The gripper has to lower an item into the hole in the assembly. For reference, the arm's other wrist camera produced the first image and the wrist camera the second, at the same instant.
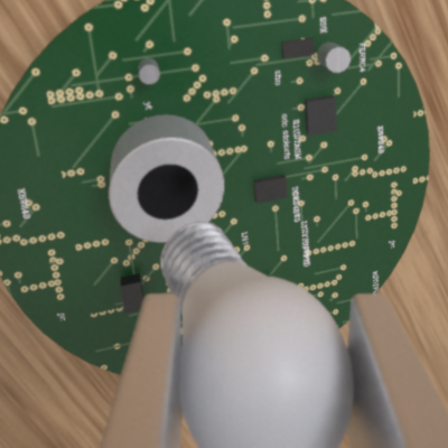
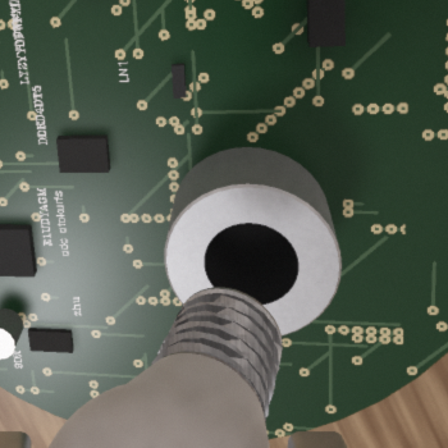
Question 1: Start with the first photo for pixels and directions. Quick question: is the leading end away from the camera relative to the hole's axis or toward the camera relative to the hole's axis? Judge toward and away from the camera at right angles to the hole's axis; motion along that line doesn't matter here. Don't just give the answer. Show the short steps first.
The first photo: leading end at [193, 252], hole at [168, 192]
The second photo: leading end at [229, 332], hole at [250, 264]
Let g be the gap along the axis, d the offset away from the first photo's camera, and s the offset to the right in the first photo
s ≈ 2.8 mm
In the first photo it looks 12.1 mm out along the axis: 0.5 g + 0.86 d - 0.02 s = 12.1
In the second photo it looks 8.4 mm out along the axis: 0.52 g - 0.86 d + 0.05 s = 8.4
Solving: g = 20.0 mm, d = 2.5 mm
=> Away
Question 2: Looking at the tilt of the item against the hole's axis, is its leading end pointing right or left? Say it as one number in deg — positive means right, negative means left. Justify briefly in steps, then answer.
Leading end at [193, 252]
30 mm back along its center line: [266, 375]
If it were straight, that would be at [223, 392]
The difference has a component of 46.5 px right
At about 7.3 px/mm, that's 46.5 / 7.3 = 6.4 mm
Its rear end leans asin(6.4 / 30) = 12° that way, so its leading end points left
=> -12
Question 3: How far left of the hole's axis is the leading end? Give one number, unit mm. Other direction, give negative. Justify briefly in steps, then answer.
Leading end at [193, 252], hole at [168, 192]
Gap along the axis ≈ 20.1 mm
Pushed straight in, it lands at [181, 198]
Its miss has a component of 11.9 px right
Scale that way ≈ 4.29 px/mm
Offset = 11.9 / 4.29 = 2.8 mm
=> -2.8
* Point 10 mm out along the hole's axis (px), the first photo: [172, 216]
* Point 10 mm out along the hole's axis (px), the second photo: [251, 302]
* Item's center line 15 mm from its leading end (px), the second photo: [199, 414]
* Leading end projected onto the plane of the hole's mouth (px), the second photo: [231, 251]
